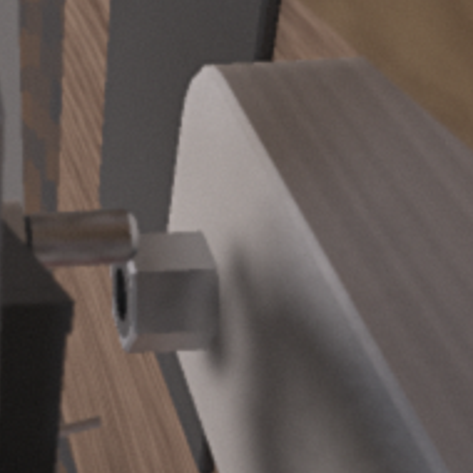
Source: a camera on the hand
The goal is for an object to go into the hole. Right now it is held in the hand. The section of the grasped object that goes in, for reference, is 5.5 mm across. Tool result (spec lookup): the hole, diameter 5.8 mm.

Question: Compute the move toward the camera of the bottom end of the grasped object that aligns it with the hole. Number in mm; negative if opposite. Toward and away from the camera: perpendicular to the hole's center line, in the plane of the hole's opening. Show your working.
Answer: Tip at (133, 235), hole at (121, 294)
Gap along the axis ≈ 0.2 mm
Pushed straight in, it lands at (135, 235)
Its miss has a component of 17.7 px toward the camera
Scale that way ≈ 2.06 px/mm
Offset = 17.7 / 2.06 = 8.6 mm
So: -8.6

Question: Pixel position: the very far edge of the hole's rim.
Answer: (116, 294)

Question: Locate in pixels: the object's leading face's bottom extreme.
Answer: (135, 255)

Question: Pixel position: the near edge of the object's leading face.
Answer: (138, 234)

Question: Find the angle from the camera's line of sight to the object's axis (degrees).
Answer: 78 deg
